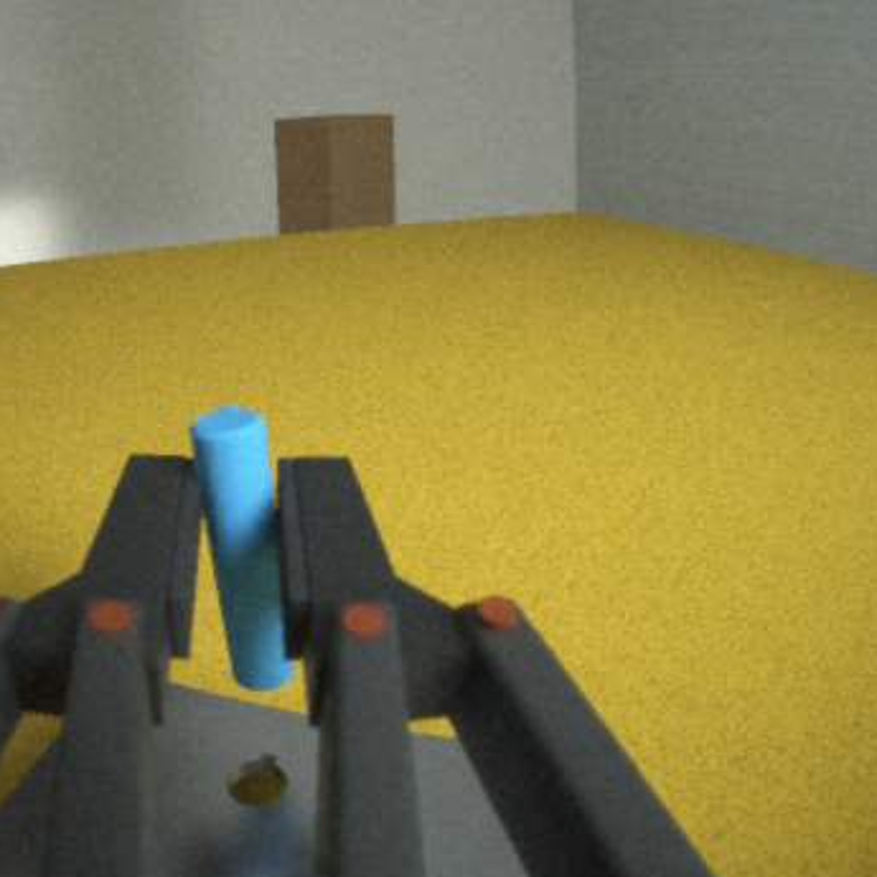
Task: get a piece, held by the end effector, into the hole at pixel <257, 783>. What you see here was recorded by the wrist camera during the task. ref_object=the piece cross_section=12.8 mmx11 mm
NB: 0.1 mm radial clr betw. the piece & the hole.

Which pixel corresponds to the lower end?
[263, 673]
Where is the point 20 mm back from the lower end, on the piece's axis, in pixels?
[250, 586]
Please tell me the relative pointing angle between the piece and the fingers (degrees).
97
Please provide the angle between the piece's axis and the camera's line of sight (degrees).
47
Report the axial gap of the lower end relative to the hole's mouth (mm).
22
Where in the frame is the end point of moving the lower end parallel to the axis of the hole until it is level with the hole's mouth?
[267, 744]
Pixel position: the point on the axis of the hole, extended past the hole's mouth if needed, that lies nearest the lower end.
[252, 713]
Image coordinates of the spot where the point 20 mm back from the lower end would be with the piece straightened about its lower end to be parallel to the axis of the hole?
[260, 591]
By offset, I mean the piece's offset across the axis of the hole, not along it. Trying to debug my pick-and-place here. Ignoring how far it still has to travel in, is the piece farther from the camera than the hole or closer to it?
Farther
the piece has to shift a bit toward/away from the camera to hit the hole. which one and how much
toward, 10 mm
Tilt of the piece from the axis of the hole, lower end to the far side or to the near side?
Near side
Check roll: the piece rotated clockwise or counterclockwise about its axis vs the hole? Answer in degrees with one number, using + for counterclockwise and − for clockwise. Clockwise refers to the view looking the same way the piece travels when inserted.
20
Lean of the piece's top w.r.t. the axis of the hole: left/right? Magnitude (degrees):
4° left
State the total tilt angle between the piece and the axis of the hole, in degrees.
6
